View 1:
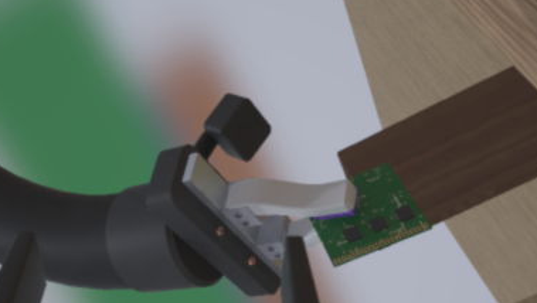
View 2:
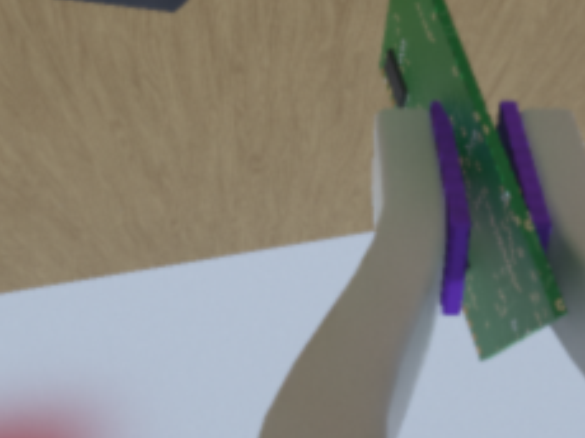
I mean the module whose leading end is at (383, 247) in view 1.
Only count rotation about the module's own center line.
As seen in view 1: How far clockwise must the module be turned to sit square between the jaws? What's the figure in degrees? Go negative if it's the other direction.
-16
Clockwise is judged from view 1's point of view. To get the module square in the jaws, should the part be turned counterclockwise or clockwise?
Counterclockwise
